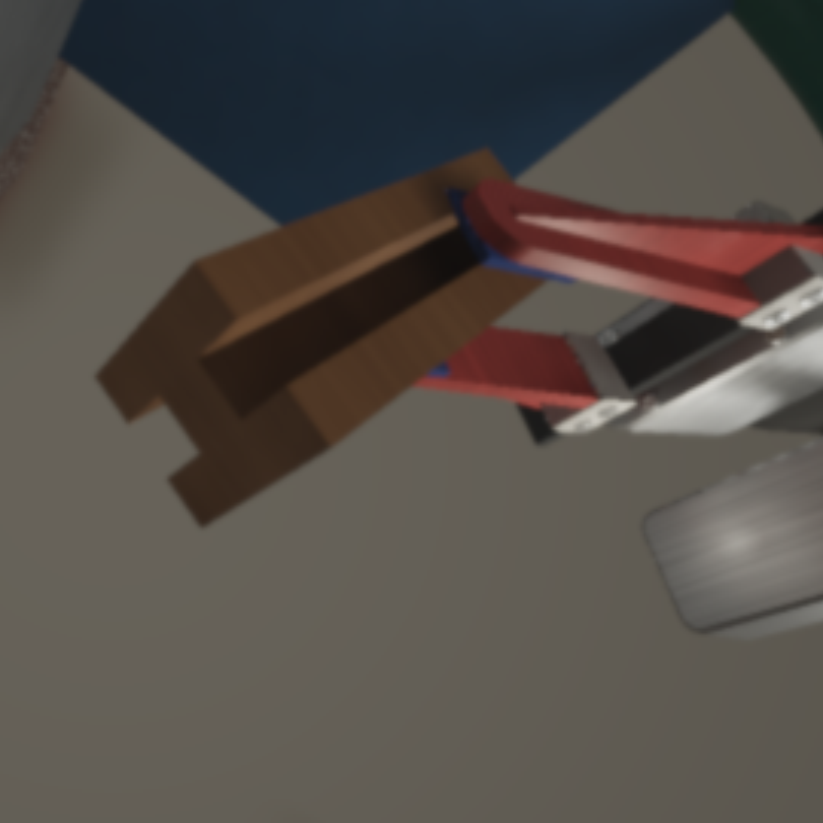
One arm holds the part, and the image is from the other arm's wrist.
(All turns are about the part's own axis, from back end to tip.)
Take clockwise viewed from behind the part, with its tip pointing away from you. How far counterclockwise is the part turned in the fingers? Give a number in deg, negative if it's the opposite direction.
4.1
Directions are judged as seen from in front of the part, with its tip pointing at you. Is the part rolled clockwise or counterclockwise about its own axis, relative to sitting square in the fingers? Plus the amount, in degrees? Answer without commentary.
Clockwise, 4.1°
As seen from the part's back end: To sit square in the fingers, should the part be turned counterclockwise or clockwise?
Clockwise
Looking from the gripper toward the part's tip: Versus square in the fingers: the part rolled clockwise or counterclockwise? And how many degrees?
Counterclockwise, 4.1°
